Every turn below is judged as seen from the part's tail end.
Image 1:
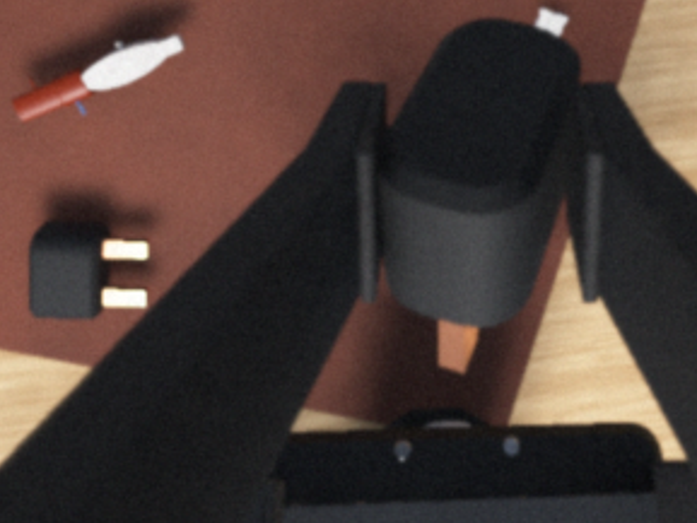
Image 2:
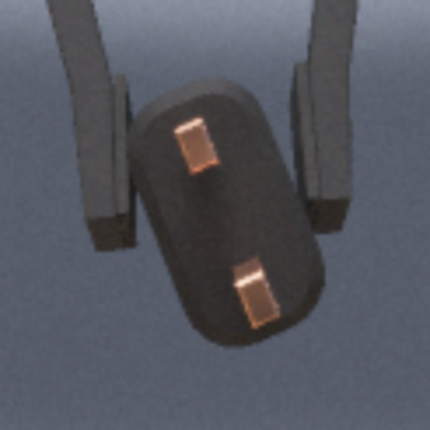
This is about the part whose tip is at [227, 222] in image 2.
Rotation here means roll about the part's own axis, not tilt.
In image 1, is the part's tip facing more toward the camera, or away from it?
Away
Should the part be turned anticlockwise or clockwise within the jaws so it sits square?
Anticlockwise
